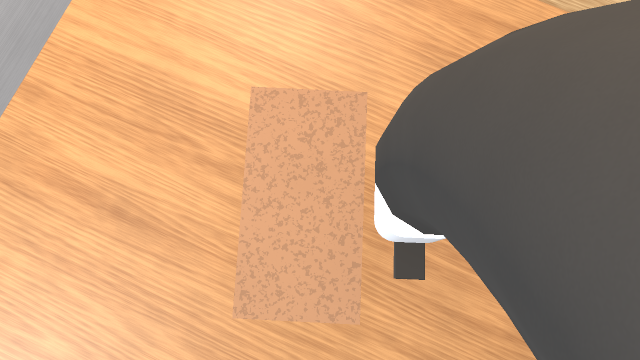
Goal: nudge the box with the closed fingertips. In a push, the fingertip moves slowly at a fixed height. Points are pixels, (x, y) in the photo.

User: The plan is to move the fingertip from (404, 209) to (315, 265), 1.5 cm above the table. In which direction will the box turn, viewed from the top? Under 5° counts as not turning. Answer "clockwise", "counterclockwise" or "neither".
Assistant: clockwise
